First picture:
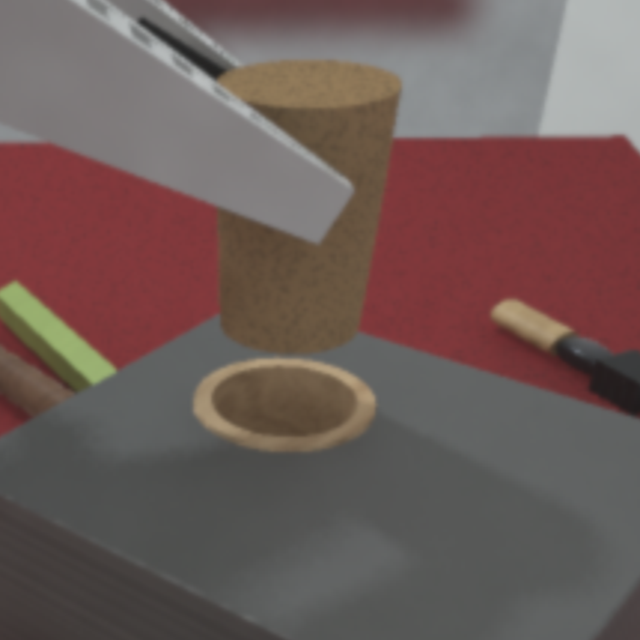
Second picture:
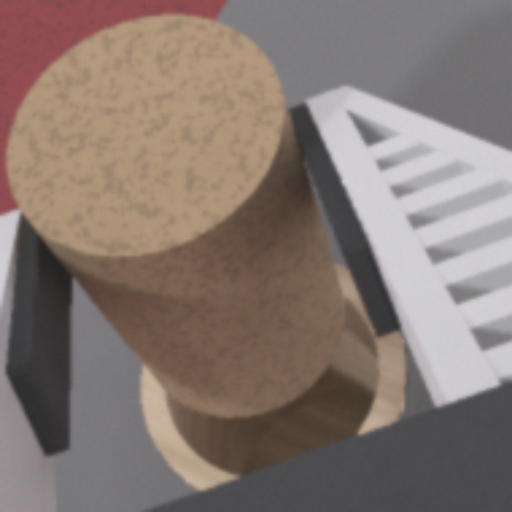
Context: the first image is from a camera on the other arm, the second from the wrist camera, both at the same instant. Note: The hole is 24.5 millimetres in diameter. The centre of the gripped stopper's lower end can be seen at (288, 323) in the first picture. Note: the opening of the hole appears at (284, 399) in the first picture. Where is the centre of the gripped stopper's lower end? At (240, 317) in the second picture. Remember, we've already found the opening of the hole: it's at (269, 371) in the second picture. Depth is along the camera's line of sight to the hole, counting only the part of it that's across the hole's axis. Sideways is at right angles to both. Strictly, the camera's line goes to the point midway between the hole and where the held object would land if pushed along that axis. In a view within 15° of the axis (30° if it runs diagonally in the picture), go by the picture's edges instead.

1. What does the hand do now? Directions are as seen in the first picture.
It's lined up and straight, so slide it straight in.
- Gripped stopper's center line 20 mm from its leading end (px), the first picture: (299, 195)
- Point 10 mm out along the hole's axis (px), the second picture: (248, 330)
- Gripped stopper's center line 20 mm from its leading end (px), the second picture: (189, 218)
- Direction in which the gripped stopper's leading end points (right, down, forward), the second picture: [0.32, 0.64, 0.70]
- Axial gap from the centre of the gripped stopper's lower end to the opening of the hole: 13.6 mm
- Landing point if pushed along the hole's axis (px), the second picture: (270, 373)
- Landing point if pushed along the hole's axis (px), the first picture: (282, 399)
